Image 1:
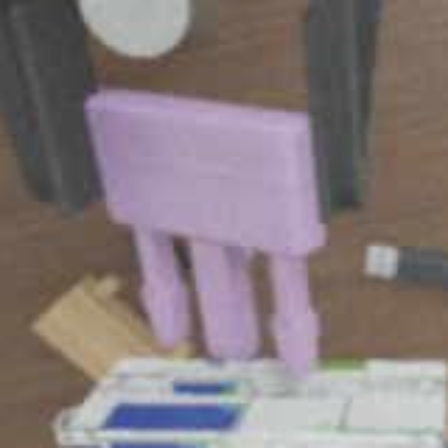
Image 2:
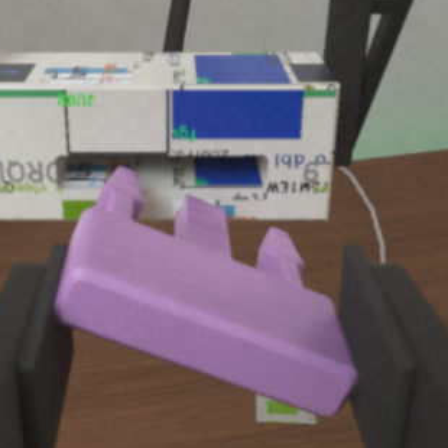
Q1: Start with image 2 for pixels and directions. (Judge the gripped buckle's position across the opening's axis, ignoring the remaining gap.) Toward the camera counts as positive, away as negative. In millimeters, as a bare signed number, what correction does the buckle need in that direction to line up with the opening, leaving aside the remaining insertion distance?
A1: 6.0
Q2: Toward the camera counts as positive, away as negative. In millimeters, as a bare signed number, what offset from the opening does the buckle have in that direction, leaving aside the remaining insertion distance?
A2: -6.0
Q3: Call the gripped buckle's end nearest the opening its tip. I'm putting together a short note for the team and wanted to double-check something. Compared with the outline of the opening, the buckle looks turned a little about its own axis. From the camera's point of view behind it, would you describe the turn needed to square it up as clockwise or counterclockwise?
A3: Counterclockwise
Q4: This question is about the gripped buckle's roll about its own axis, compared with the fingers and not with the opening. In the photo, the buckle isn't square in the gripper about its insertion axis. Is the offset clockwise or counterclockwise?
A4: Clockwise
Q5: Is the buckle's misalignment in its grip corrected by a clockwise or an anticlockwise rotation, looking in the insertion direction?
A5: Anticlockwise
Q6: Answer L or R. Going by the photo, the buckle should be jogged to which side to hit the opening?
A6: L
